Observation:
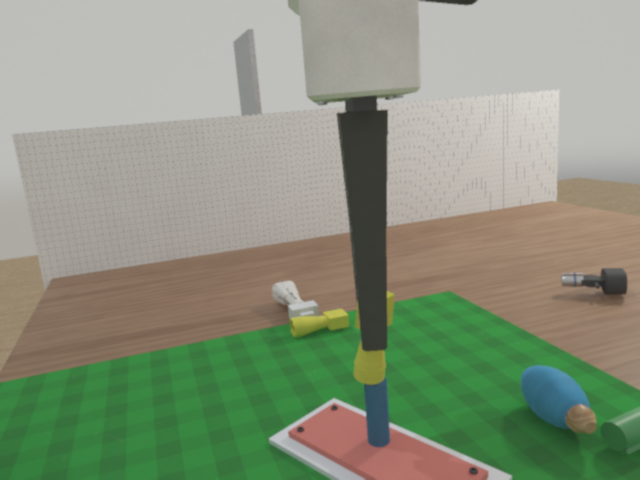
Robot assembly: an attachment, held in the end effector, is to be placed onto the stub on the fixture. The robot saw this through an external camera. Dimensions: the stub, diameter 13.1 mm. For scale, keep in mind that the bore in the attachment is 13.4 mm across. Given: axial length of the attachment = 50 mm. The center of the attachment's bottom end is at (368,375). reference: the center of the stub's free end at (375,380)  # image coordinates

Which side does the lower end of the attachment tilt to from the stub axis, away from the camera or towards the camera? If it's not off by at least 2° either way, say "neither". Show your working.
Lower end at (368,375)
10 mm back along its center line: (370,360)
If it were straight, that would be at (367,359)
The difference has a component of 0.9 px towards the camera
At about 0.82 px/mm, that's 0.9 / 0.82 = 1.1 mm
Its rear end leans asin(1.1 / 10) = 6° that way, so its lower end points away from the camera
Answer: away
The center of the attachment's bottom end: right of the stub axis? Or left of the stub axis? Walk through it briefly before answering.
Lower end at (368,375), stub at (375,380)
Gap along the axis ≈ 1.9 mm
Pushed straight on, it lands at (369,378)
Its miss has a component of 6.0 px left
Scale that way ≈ 1.78 px/mm
Offset = 6.0 / 1.78 = 3.4 mm
Answer: left
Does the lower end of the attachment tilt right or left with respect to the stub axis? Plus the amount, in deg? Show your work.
Lower end at (368,375)
10 mm back along its center line: (370,360)
If it were straight, that would be at (367,359)
The difference has a component of 2.4 px right
At about 1.79 px/mm, that's 2.4 / 1.79 = 1.3 mm
Its rear end leans asin(1.3 / 10) = 7° that way, so its lower end points left
Answer: left, 7°
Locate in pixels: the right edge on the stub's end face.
(386,380)
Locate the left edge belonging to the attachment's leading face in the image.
(353,374)
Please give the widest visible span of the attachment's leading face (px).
31 px
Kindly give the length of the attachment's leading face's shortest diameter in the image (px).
18 px
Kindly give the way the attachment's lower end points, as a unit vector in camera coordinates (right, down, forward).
[-0.05, 0.93, 0.35]
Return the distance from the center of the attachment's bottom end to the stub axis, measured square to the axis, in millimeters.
4.2 mm
